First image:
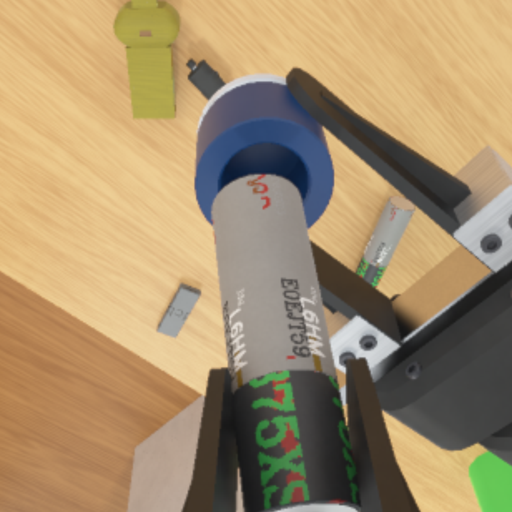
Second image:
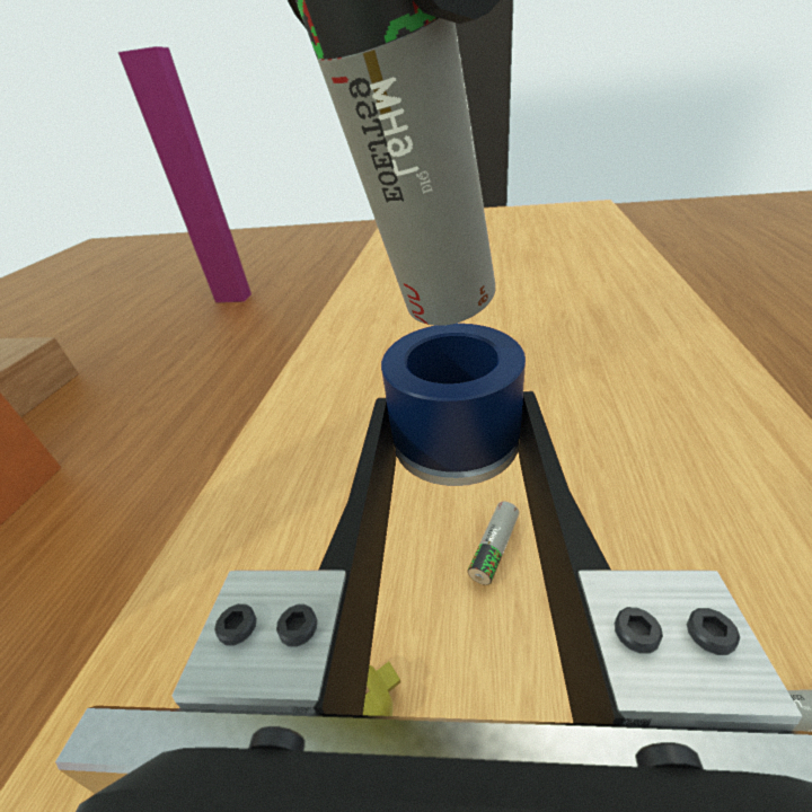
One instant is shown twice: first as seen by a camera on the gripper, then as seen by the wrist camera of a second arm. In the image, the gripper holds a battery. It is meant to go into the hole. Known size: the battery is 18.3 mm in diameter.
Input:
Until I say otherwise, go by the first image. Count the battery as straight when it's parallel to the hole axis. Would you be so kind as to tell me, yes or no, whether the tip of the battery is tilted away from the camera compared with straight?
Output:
No
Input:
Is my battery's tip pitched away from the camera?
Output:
No.
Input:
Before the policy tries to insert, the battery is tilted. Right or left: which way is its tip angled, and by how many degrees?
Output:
Left, 3 degrees
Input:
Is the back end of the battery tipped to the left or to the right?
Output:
right
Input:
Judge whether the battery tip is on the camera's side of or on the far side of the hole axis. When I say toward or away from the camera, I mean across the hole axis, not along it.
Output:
Camera's side
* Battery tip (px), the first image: x=256, y=207
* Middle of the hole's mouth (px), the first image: x=264, y=187
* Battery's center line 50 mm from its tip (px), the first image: x=290, y=432
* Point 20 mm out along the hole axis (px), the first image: x=269, y=237
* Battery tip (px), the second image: x=450, y=295
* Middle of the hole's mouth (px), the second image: x=451, y=356
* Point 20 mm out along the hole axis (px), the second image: x=447, y=263
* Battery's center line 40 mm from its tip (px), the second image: x=389, y=59
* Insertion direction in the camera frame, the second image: [0.10, 0.79, 0.60]
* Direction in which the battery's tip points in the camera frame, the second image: [0.27, 0.61, 0.74]
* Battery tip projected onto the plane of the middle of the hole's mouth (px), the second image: x=452, y=348
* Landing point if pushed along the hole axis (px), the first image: x=253, y=177
